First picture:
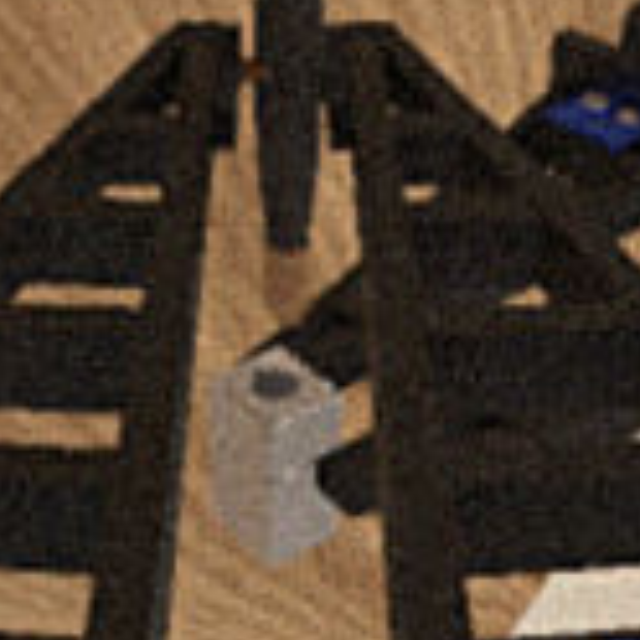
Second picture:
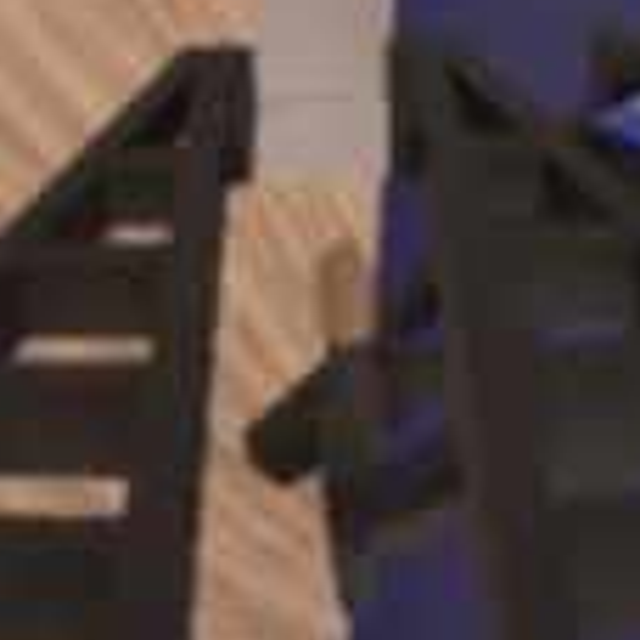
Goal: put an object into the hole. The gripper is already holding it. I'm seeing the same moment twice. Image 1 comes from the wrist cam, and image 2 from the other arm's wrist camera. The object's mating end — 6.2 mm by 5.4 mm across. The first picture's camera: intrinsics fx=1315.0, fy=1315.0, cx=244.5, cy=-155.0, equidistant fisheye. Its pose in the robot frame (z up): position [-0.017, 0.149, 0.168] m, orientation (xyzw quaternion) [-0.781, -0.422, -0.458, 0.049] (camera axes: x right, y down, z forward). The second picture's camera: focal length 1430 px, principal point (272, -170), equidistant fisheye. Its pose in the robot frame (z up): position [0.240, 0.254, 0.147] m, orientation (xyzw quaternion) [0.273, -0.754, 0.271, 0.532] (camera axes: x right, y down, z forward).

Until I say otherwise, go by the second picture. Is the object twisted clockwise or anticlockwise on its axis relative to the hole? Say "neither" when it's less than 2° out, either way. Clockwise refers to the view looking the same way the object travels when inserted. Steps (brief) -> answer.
Across its leading end, its midline runs from (331, 248) to (360, 244)
Matched to the hole, that would run from (331, 246) to (360, 245)
So it's rolled about 9° clockwise
Answer: clockwise
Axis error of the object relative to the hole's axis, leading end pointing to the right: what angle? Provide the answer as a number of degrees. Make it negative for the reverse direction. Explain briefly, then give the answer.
Leading end at (345, 246)
50 mm back along its center line: (353, 587)
If it were straight, that would be at (353, 587)
The difference has a component of 0.0 px to the left
At about 8.28 px/mm, that's 0.0 / 8.28 = 0.0 mm
Its rear end leans asin(0.0 / 50) = 0° that way
Answer: 0
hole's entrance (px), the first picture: (275, 384)
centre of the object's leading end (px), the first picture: (287, 319)
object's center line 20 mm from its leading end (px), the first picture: (288, 165)
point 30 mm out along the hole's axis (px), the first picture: (276, 164)
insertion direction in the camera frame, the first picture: [0.01, 0.96, 0.27]
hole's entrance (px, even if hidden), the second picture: (324, 155)
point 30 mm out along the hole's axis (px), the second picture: (332, 393)
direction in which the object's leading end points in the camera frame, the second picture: [-0.05, -0.96, -0.27]
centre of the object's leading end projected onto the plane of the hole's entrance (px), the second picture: (343, 155)
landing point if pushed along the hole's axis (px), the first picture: (286, 392)
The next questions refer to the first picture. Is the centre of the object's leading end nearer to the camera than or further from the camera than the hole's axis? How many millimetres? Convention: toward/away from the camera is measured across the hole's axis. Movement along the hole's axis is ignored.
1.4 mm nearer
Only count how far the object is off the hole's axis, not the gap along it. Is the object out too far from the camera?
No
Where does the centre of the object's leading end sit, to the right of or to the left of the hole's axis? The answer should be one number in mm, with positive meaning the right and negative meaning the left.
1.3
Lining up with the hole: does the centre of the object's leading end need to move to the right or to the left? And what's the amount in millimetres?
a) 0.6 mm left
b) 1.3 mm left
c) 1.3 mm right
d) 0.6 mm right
b
